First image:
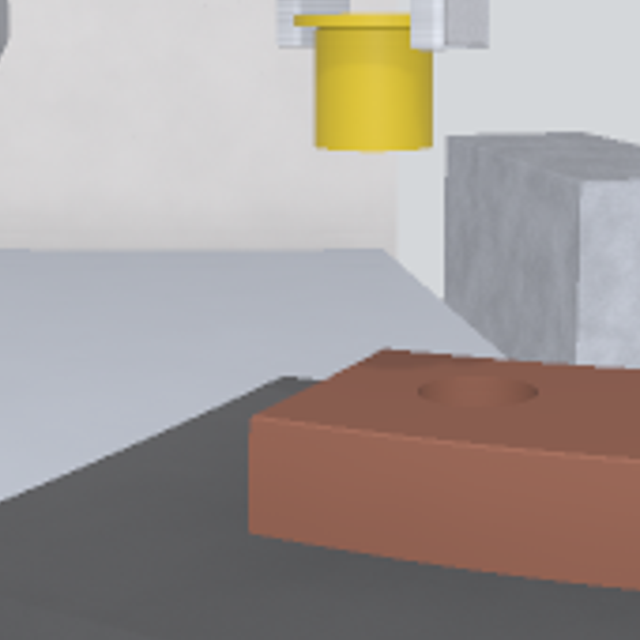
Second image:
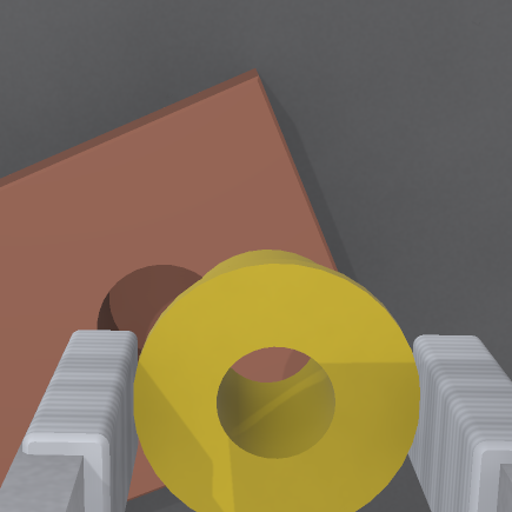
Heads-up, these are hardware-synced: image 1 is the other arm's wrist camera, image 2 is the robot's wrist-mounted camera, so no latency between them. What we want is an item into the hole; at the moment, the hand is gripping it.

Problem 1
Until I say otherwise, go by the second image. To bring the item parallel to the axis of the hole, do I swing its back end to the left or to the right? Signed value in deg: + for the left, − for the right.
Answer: 0.0
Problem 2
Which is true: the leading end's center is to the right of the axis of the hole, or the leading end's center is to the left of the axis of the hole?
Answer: Right
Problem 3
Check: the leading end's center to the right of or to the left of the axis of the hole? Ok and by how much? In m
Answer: 0.014 m right
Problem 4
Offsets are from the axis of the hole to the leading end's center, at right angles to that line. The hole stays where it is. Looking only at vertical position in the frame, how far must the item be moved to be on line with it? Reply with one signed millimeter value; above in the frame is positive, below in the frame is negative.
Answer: -11 mm
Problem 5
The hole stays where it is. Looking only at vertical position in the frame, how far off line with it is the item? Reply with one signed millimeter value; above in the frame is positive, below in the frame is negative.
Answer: +11 mm
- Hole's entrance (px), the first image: (477, 391)
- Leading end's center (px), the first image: (373, 146)
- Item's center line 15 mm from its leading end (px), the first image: (373, 53)
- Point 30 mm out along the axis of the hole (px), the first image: (482, 211)
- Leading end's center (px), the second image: (267, 335)
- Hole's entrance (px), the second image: (163, 330)
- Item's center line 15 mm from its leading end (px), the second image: (272, 380)
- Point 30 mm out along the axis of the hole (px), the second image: (150, 399)
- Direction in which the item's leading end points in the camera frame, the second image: [0.04, -0.26, 0.96]
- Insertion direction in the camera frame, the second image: [0.04, -0.26, 0.96]
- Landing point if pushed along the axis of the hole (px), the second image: (257, 255)
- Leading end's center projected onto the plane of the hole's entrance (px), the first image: (370, 388)
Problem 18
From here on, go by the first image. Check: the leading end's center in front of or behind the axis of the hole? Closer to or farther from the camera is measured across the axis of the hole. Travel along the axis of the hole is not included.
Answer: Behind
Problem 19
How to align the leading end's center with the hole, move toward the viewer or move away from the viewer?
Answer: Toward
